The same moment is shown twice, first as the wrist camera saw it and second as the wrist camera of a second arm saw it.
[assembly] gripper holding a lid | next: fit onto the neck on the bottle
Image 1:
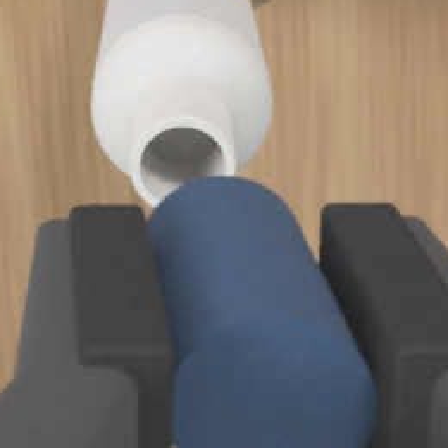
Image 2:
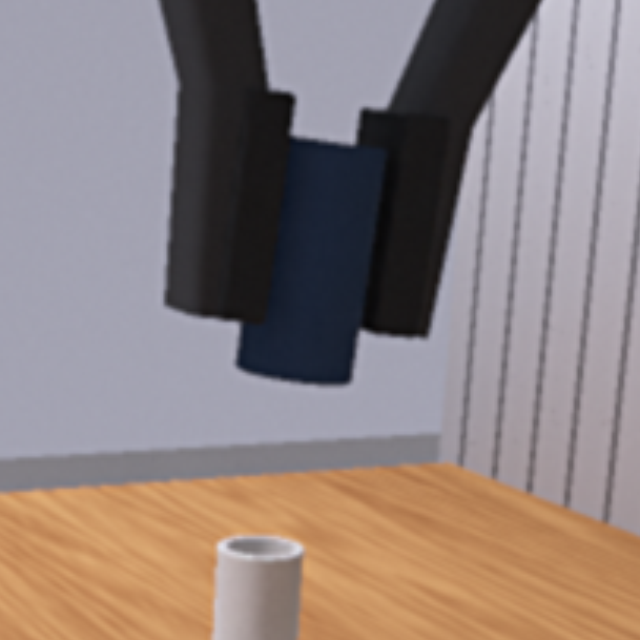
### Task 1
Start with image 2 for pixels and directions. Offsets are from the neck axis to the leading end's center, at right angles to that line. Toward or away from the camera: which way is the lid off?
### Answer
Away from the camera

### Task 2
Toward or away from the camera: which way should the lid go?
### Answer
Toward the camera
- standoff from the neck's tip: 0.0238 m
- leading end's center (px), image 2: (293, 375)
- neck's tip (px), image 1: (182, 167)
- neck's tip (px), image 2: (261, 546)
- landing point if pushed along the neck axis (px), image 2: (283, 545)

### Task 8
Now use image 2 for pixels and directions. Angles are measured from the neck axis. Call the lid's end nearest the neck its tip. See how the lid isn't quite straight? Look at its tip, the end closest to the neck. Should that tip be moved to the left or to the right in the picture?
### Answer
Right
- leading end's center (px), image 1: (220, 251)

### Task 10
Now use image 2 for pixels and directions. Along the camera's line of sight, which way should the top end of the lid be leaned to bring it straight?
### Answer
Toward the camera
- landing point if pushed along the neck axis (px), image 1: (213, 168)
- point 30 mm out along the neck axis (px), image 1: (185, 276)
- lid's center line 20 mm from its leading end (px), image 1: (250, 345)
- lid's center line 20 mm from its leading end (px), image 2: (314, 225)
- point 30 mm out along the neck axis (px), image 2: (272, 329)
